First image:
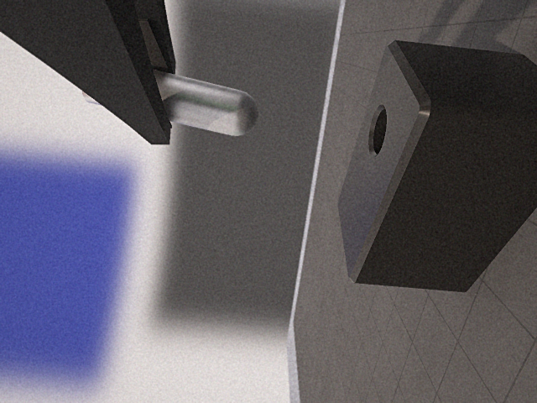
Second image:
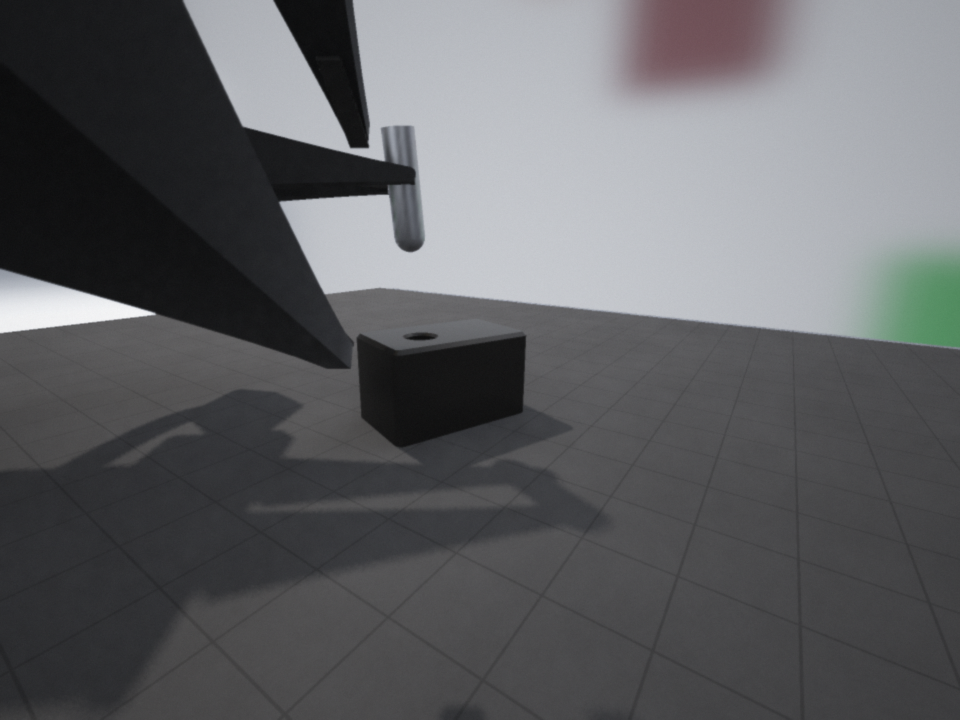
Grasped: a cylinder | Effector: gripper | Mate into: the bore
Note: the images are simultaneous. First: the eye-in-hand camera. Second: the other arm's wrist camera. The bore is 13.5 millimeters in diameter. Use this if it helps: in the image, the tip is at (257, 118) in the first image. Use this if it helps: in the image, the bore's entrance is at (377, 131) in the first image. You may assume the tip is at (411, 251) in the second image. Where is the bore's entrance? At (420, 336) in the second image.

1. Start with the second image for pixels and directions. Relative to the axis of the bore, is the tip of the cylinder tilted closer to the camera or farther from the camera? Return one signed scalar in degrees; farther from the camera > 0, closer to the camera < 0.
+6

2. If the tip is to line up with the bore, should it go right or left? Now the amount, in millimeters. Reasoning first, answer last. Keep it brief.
Tip at (411, 251), bore at (420, 336)
Gap along the axis ≈ 36.3 mm
Pushed straight in, it lands at (413, 335)
Its miss has a component of 7.0 px left
Scale that way ≈ 2.27 px/mm
Offset = 7.0 / 2.27 = 3.1 mm
Final answer: right, 3.1 mm

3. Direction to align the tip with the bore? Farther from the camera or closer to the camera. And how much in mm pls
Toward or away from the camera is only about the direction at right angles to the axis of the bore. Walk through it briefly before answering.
The second image: tip at (411, 251), bore at (420, 336)
The first image: tip at (257, 118), bore at (377, 131)
Let g be the gap along the axis, d the offset away from the second image's camera, and s the offset to the right in the second image
s ≈ -3.1 mm
In the second image it looks 35.7 mm out along the axis: 0.98 g + 0.22 d = 35.7
In the first image it looks -0.3 mm across the axis (down is positive): 0.86 d + 0.52 s = -0.3
Solving: g = 36.1 mm, d = 1.5 mm
Final answer: closer, 1.5 mm

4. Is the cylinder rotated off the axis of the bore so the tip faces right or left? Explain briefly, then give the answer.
Tip at (411, 251)
30 mm back along its center line: (402, 175)
If it were straight, that would be at (409, 176)
The difference has a component of 6.5 px left
At about 2.52 px/mm, that's 6.5 / 2.52 = 2.6 mm
Its back end leans asin(2.6 / 30) = 5° that way, so its tip points right
Final answer: right
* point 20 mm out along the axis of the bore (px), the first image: (311, 124)
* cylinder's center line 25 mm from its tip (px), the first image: (171, 98)
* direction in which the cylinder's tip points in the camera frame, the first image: [0.97, 0.21, 0.09]
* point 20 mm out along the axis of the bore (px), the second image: (419, 291)
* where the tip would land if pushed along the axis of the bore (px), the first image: (380, 130)
